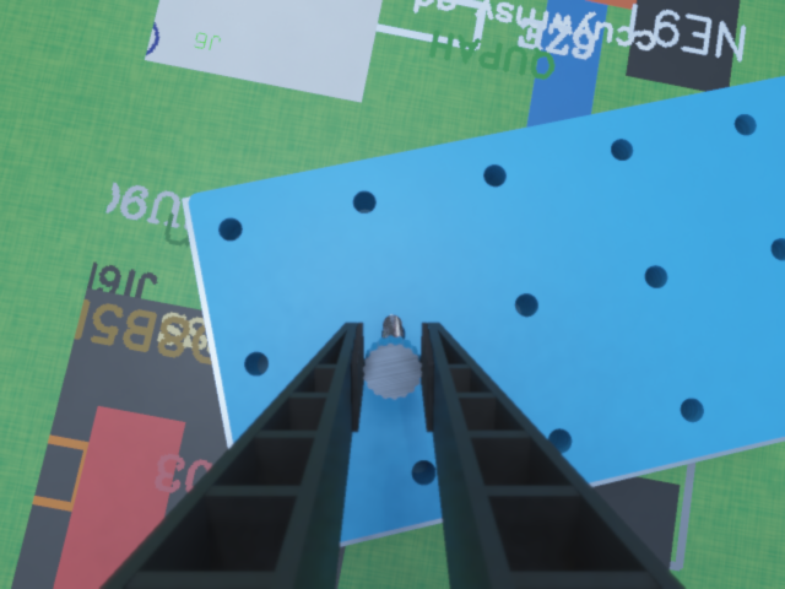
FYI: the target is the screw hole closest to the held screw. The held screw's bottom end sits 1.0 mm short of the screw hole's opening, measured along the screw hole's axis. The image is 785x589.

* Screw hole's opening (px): (393, 334)
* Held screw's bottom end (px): (392, 323)
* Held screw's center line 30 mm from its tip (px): (392, 368)
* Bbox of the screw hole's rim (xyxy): [381, 322, 405, 346]
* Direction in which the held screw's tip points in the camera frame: [0.00, -0.26, 0.97]
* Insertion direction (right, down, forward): [-0.04, 0.12, 0.99]
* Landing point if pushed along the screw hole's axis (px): (392, 323)
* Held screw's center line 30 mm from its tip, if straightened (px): (398, 312)

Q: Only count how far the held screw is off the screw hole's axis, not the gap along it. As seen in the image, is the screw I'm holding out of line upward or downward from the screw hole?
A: upward

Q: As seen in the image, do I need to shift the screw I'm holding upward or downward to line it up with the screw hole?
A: downward

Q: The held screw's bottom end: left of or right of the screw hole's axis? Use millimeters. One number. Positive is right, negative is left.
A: -0.3

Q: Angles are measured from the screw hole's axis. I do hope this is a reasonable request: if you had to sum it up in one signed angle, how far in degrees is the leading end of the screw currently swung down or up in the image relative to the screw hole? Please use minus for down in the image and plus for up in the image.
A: +21.8°

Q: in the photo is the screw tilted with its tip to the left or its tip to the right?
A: right
